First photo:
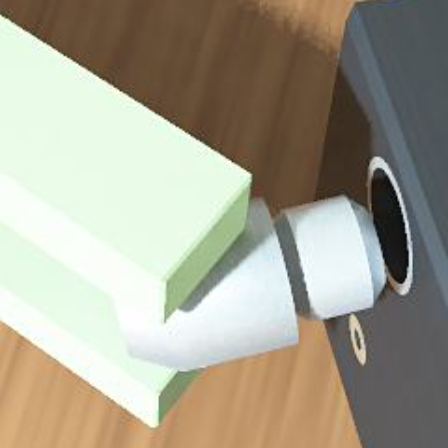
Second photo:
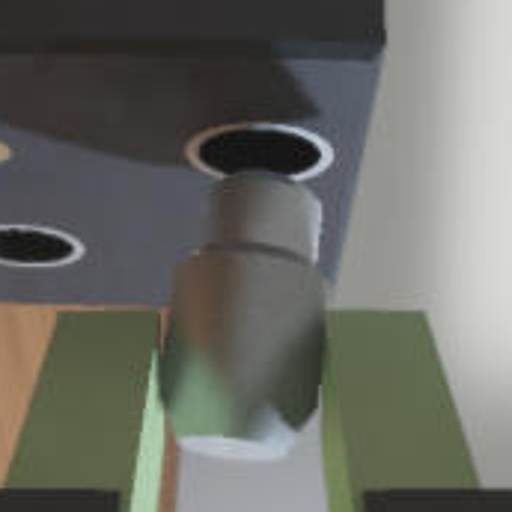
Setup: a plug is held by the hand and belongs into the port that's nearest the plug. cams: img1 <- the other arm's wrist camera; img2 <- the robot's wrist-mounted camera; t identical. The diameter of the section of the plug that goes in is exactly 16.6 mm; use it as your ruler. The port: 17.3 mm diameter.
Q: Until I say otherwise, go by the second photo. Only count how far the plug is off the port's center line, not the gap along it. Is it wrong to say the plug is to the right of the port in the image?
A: No

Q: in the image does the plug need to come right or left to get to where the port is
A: left

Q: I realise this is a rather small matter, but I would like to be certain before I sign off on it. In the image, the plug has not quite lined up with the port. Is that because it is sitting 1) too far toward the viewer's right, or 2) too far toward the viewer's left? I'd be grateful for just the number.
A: 1

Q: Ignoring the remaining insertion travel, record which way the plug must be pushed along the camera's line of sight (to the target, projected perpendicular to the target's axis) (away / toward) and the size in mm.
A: Toward, 3.4 mm

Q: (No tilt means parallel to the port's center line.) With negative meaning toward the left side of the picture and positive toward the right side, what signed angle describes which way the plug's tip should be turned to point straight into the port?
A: -6°

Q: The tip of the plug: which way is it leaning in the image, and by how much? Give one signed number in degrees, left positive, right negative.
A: -6°
